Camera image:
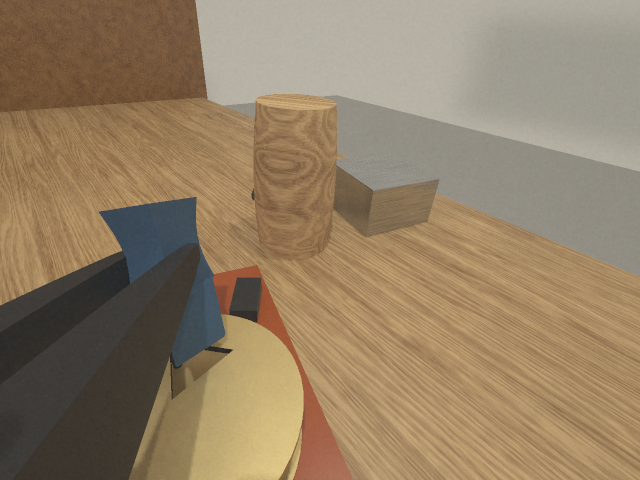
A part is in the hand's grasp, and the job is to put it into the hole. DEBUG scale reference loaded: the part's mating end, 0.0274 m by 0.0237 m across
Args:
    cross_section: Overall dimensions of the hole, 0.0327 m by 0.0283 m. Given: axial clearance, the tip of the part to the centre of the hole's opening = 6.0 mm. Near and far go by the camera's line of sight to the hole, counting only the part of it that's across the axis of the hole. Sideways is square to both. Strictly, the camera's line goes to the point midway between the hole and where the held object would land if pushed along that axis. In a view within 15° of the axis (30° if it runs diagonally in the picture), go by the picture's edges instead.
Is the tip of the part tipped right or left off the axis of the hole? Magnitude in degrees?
0°

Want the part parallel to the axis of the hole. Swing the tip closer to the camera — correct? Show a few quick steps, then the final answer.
If it were straight, the part would be seen about 41° from end-on
It's seen about 67° from end-on
Its rear end leans 67 - 41 = 26° farther from the camera, so its tip points closer to the camera
Answer: no

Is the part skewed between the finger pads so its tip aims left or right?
right

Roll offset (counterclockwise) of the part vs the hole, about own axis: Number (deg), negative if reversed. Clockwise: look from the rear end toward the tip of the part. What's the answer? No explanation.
8

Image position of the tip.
(191,348)

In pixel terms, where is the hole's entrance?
(192,361)

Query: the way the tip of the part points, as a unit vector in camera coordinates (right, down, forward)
[0.16, 0.97, 0.18]

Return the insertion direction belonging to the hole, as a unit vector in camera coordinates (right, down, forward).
[-0.06, 0.83, 0.55]

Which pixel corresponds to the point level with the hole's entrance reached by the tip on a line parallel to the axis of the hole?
(193,356)

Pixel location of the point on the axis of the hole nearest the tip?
(190,352)
